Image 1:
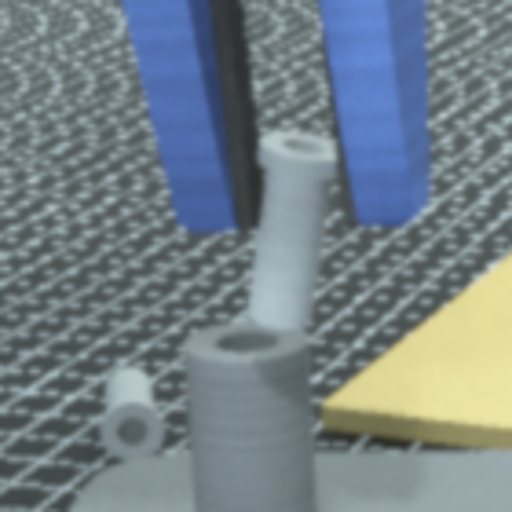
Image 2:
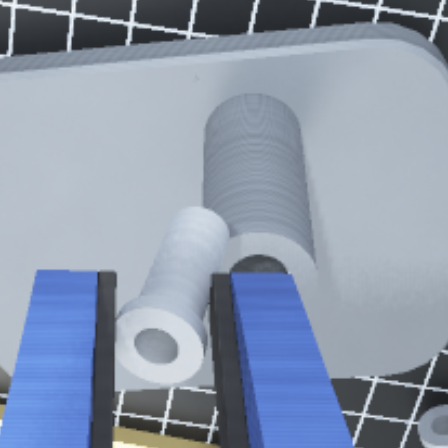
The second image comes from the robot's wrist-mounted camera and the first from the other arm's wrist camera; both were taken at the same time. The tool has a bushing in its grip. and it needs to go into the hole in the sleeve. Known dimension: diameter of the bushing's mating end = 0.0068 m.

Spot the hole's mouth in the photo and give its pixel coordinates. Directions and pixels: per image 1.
x=246, y=341
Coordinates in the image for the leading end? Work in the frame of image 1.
x=279, y=316
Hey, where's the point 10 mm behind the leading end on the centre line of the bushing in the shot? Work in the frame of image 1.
x=292, y=229
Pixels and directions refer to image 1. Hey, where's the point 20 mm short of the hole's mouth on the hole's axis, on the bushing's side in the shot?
x=236, y=170
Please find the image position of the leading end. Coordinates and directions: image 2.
x=199, y=232
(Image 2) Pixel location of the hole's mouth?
x=258, y=279
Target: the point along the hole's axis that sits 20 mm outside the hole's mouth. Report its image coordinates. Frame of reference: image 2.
x=263, y=400
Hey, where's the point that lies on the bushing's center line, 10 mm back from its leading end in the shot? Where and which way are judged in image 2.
x=178, y=288
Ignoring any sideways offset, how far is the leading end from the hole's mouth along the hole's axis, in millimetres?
7.1 mm
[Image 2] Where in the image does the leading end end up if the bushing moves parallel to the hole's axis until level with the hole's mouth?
x=200, y=195
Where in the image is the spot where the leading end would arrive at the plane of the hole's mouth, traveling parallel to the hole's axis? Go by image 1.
x=282, y=379
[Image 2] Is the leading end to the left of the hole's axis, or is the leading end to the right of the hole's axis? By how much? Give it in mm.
left, 6.8 mm
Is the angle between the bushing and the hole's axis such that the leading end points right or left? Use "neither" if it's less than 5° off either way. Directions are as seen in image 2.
right
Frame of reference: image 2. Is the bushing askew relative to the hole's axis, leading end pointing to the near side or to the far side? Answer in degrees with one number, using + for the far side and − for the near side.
1.4
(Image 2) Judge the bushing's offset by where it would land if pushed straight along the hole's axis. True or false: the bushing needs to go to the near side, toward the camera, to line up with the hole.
False
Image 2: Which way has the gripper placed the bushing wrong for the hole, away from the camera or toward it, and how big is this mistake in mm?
Toward the camera, 12.2 mm.
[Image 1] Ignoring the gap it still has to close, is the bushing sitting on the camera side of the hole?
Yes
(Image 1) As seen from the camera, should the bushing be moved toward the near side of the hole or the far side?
far
